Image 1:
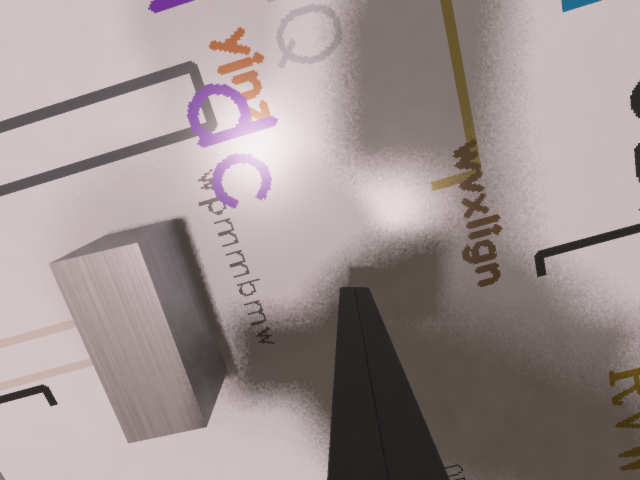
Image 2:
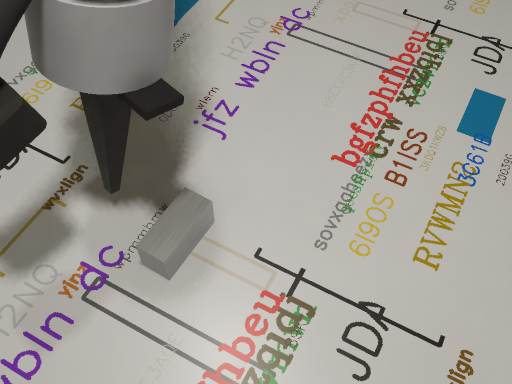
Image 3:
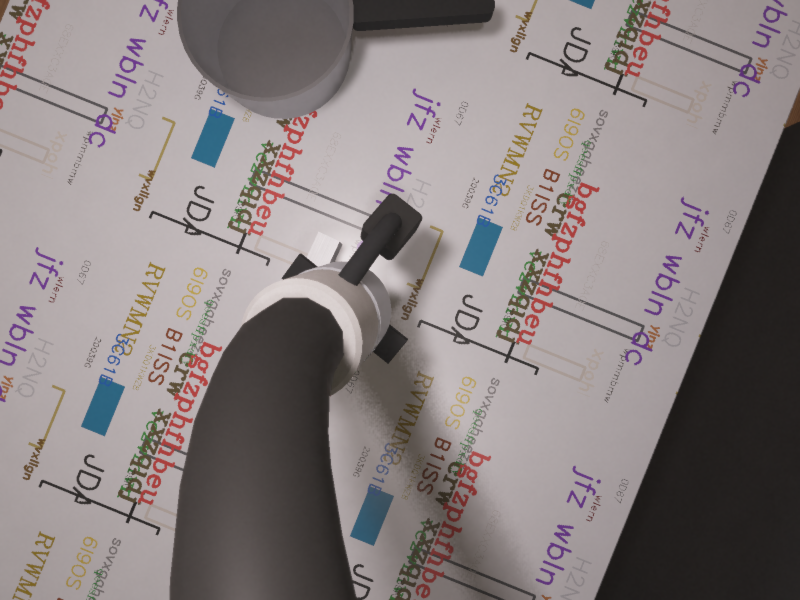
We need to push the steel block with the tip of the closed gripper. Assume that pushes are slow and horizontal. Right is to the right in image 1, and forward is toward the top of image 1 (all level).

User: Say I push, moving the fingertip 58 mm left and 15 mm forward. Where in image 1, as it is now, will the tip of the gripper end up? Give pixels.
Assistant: (124, 241)

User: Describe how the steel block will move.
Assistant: It slides, and turns counterclockwise by about 25° (seen from above).

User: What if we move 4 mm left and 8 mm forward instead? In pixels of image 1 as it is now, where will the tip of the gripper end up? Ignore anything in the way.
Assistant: (338, 268)

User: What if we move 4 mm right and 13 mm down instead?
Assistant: (363, 277)

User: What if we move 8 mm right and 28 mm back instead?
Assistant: (378, 386)
